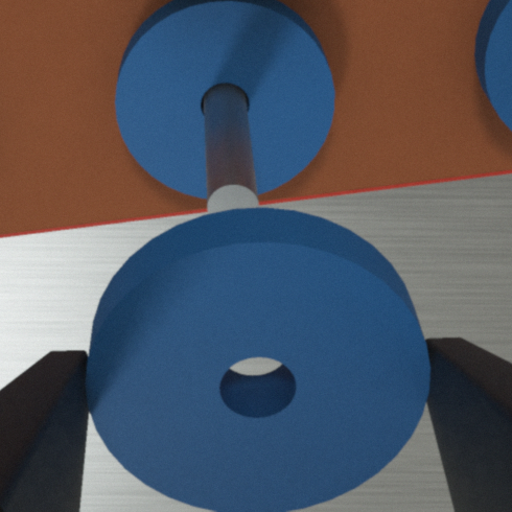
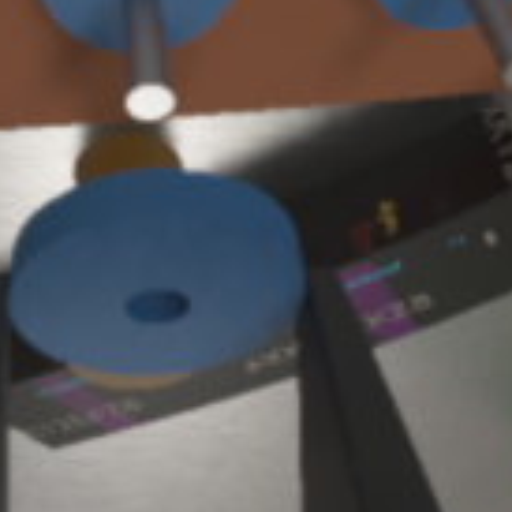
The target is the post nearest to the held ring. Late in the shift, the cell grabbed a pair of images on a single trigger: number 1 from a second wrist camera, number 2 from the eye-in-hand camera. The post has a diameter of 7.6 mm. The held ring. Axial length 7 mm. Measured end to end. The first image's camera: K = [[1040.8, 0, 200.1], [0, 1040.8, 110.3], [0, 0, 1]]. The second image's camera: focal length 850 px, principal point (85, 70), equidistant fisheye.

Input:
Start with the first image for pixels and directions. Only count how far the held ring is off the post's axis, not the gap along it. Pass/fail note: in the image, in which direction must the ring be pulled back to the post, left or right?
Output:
Left

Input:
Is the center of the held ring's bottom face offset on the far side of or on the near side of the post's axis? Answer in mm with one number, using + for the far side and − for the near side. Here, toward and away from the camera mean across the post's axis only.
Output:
0.5

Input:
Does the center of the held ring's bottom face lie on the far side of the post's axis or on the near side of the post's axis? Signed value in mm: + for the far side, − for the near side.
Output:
0.5
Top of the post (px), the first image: (233, 207)
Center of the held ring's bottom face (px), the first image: (254, 346)
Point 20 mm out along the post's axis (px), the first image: (239, 286)
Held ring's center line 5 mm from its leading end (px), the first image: (256, 374)
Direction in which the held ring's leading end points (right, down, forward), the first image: [-0.01, -0.43, 0.90]
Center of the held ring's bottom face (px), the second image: (154, 261)
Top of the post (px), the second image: (150, 102)
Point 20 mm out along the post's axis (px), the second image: (158, 197)
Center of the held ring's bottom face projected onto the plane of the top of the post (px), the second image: (143, 100)
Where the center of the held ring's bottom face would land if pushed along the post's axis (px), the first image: (241, 209)

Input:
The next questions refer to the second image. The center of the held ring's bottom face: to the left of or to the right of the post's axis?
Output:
Left

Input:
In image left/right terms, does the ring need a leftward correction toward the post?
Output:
No
